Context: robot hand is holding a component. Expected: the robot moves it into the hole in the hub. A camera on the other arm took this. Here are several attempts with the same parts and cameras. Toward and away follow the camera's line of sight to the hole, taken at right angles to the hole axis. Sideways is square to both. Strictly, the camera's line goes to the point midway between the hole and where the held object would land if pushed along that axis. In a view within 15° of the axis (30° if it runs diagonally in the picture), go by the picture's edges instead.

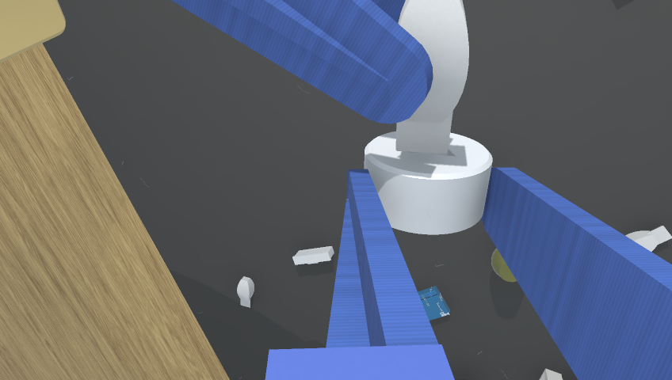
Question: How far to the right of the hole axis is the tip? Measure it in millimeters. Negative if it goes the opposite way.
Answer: -2.3

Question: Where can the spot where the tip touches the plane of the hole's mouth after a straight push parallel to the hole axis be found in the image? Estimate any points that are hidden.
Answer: (420, 156)

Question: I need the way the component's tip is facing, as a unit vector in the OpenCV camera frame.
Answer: [0.06, 0.76, 0.65]

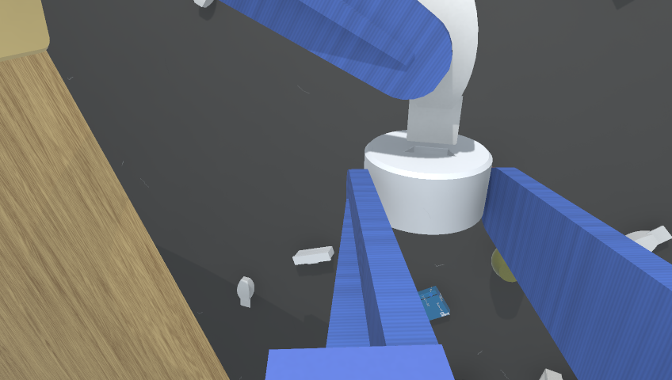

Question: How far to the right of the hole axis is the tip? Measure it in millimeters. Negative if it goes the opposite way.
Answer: 0.0

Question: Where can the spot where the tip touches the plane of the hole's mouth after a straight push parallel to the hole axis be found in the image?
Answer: (430, 150)

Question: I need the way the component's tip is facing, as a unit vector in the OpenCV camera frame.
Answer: [0.01, 0.89, 0.46]

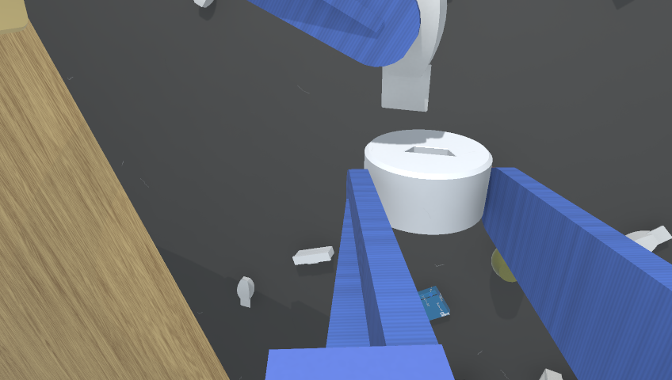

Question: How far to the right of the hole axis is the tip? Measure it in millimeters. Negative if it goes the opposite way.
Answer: -7.5

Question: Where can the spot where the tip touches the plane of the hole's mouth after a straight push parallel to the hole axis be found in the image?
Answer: (403, 137)

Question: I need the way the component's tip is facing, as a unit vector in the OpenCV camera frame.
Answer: [0.03, 0.85, 0.53]

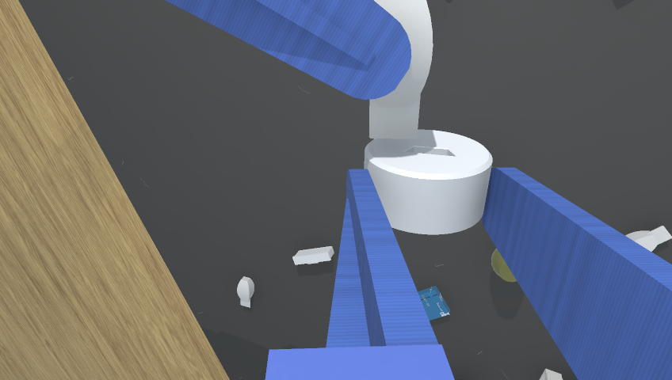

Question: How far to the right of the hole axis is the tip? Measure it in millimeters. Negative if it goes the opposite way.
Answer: -10.1

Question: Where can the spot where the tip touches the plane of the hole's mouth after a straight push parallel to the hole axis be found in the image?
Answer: (392, 144)

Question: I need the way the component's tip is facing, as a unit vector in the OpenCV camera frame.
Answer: [0.03, 0.83, 0.55]

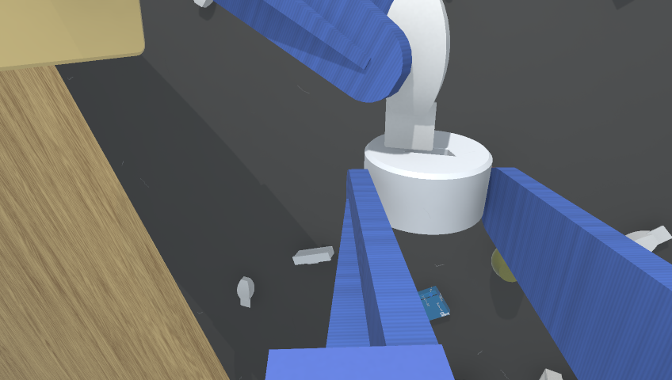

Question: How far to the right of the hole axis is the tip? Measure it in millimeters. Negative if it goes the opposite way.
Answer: -5.5

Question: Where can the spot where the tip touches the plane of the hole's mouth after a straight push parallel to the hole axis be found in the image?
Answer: (409, 148)

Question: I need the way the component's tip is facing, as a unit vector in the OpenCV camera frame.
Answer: [0.01, 0.92, 0.39]

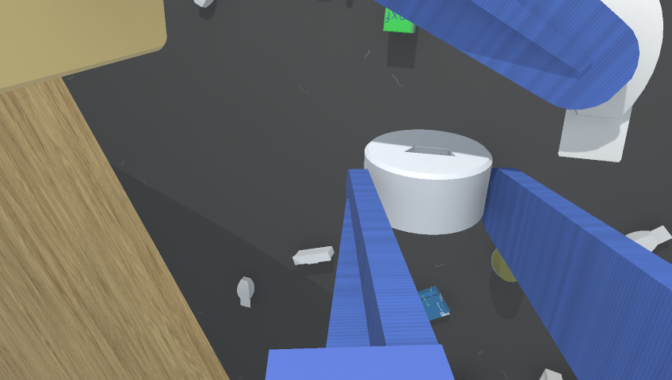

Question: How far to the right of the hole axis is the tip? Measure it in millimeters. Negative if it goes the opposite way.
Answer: 34.9

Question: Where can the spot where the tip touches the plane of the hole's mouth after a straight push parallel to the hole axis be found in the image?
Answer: (581, 172)

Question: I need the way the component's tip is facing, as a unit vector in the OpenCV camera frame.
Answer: [-0.09, 0.98, 0.18]

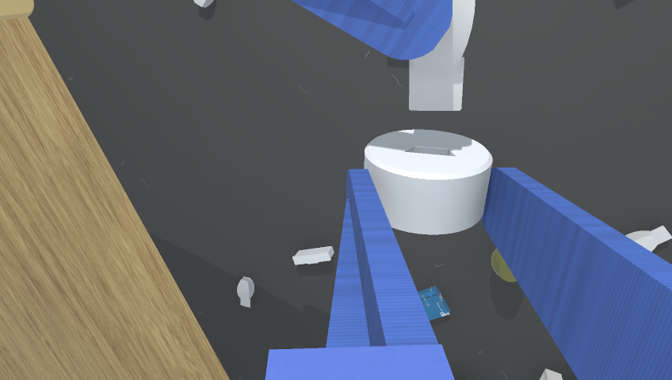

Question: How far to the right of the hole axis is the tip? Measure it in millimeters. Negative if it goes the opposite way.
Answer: 0.1

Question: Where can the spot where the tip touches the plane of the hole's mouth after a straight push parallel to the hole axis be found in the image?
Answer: (430, 150)

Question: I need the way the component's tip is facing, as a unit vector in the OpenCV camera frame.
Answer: [0.06, 0.92, 0.39]

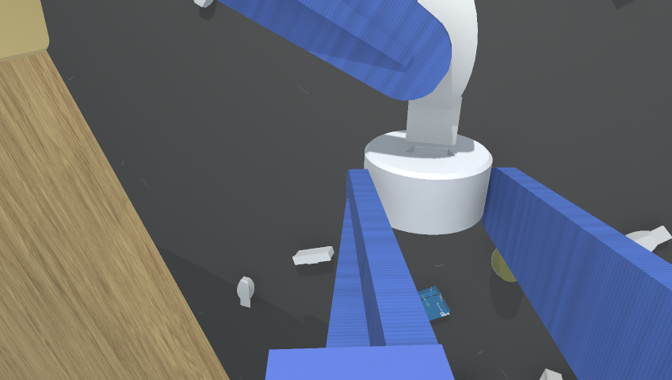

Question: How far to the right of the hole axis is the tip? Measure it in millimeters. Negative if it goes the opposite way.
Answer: -0.2

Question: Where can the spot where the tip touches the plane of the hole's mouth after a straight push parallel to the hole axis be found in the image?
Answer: (429, 150)

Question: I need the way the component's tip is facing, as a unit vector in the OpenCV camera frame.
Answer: [0.00, 0.89, 0.47]
